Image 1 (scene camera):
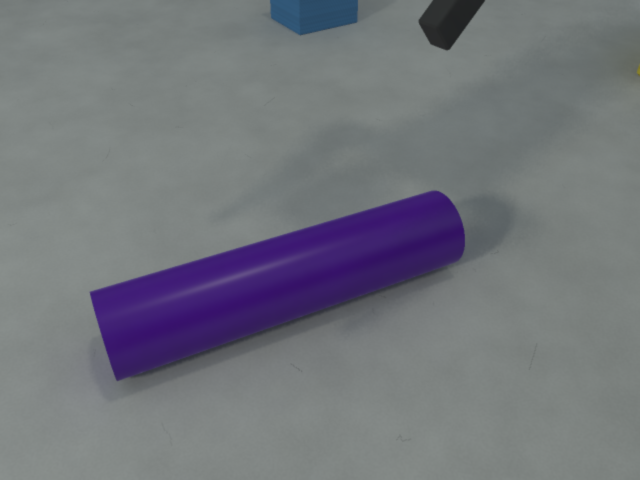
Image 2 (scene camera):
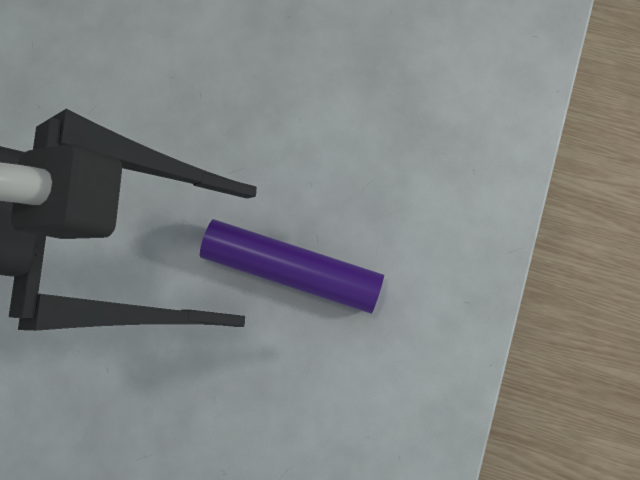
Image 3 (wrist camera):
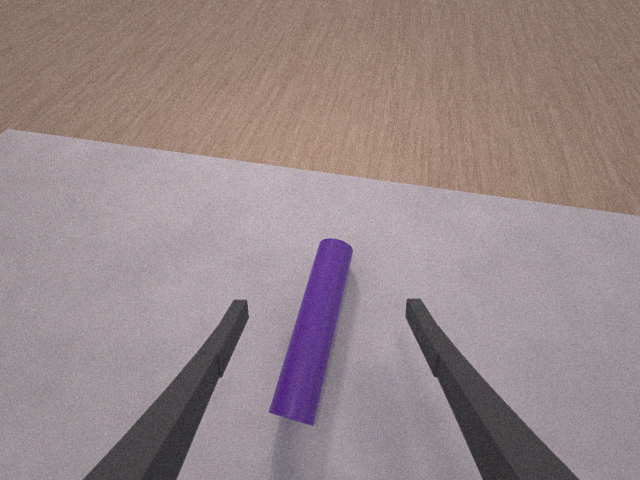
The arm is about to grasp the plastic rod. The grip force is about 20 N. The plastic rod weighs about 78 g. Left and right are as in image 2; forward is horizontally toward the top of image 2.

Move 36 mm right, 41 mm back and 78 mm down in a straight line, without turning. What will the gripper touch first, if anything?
The plastic rod
